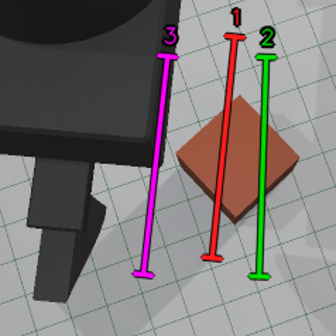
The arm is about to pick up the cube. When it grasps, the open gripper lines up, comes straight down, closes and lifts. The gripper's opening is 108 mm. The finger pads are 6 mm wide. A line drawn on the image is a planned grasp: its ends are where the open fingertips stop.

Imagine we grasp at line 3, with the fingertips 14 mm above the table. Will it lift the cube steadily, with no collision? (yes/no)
no
